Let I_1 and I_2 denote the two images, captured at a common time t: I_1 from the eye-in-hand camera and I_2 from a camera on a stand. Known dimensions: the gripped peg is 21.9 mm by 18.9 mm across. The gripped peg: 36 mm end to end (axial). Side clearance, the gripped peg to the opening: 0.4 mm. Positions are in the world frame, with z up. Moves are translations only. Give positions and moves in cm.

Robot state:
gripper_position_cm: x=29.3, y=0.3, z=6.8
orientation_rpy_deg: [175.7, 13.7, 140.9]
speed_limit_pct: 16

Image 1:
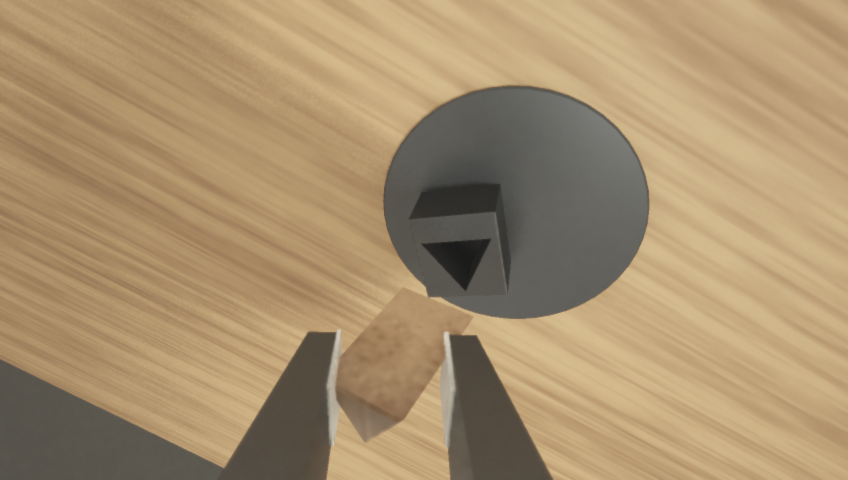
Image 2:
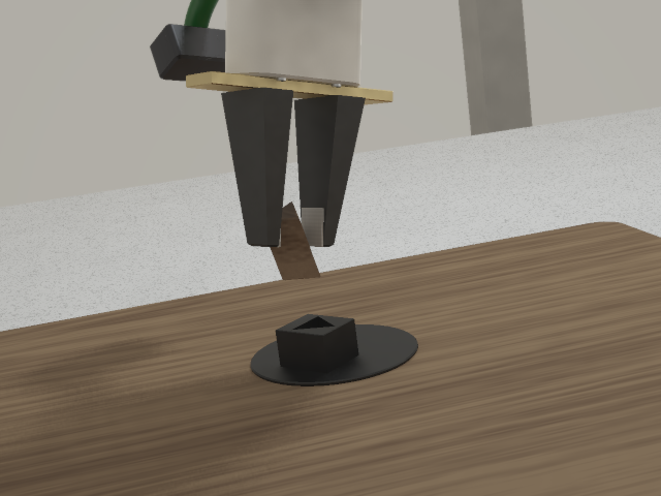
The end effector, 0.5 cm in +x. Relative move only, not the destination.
x=0.5, y=0.0, z=0.0
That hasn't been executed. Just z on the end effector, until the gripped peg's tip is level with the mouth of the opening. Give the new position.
x=29.3, y=0.3, z=3.9
